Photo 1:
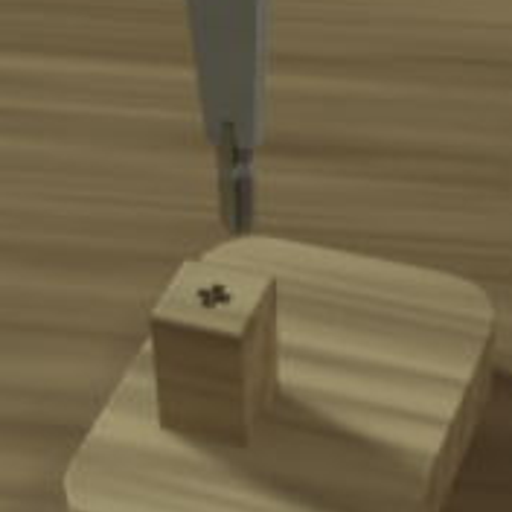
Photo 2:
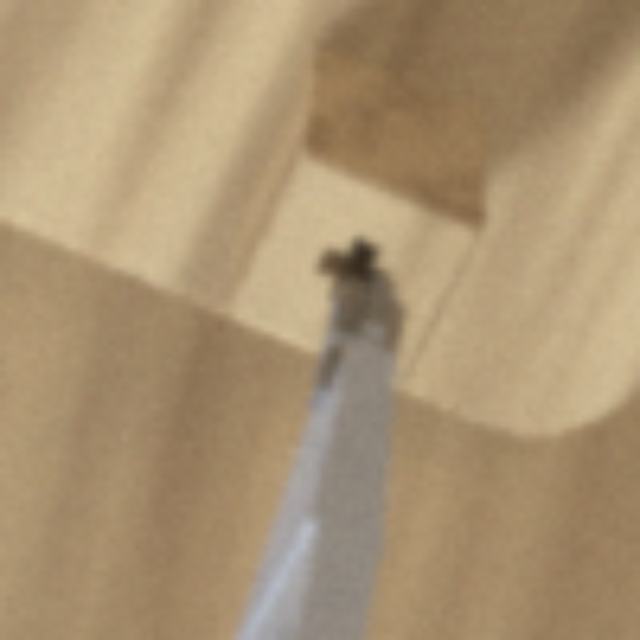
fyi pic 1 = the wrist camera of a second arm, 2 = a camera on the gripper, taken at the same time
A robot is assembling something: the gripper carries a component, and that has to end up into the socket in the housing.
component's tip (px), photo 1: (238, 228)
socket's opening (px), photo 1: (213, 296)
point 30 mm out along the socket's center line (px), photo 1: (199, 72)
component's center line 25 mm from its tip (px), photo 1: (228, 22)
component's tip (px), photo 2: (372, 296)
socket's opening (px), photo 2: (354, 272)
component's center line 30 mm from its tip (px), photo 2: (314, 562)
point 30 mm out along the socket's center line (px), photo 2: (336, 520)
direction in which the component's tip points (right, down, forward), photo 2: [0.12, -0.31, 0.94]
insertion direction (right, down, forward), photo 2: [0.06, -0.31, 0.95]
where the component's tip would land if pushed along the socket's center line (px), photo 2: (376, 220)
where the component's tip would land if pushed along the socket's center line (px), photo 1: (242, 301)

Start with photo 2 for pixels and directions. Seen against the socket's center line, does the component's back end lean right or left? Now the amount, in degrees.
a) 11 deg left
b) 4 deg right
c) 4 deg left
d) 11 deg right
c

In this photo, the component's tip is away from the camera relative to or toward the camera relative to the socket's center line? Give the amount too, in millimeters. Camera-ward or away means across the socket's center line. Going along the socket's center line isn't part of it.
toward, 3 mm

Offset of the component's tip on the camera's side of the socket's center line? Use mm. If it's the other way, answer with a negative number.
+3

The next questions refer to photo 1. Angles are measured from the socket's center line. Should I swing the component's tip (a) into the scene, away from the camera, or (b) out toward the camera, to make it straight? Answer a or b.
a

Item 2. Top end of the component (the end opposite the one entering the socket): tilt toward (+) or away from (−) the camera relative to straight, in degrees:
-4°
